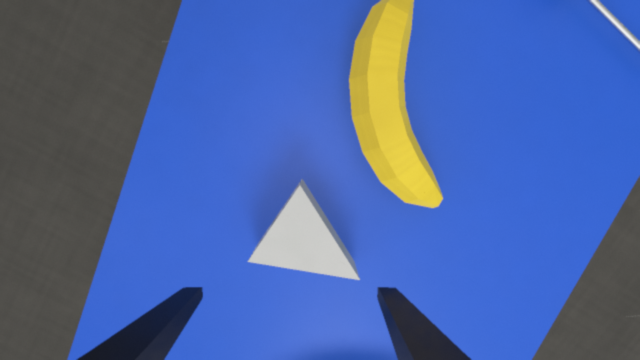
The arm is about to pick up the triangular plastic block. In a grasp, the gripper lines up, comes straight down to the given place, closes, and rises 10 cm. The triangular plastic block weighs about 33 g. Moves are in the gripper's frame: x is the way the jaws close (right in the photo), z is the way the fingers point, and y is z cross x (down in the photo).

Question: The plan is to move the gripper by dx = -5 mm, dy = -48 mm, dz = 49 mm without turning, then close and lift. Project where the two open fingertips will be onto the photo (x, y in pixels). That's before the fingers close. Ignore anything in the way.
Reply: [226, 162] and [353, 163]

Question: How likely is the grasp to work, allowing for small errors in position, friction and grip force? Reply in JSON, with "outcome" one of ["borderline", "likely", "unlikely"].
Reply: {"outcome": "unlikely"}
